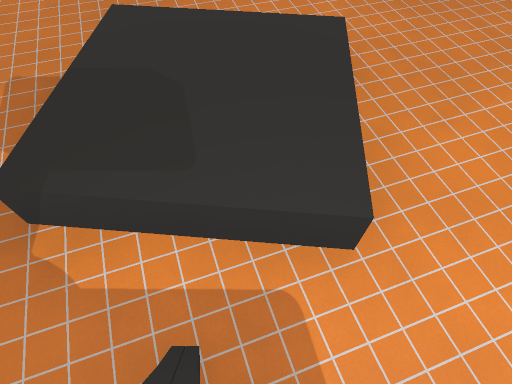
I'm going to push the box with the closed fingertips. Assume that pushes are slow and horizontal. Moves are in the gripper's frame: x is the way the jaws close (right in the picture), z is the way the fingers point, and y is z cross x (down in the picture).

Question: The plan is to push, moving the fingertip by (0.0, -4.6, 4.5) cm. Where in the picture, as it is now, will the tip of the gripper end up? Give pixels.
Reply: (205, 184)

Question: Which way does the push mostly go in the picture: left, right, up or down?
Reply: up

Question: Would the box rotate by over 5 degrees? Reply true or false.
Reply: false

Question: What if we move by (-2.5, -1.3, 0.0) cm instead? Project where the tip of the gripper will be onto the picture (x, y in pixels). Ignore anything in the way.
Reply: (98, 317)

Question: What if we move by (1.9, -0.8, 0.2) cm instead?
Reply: (249, 329)

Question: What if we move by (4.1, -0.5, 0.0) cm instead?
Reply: (323, 344)
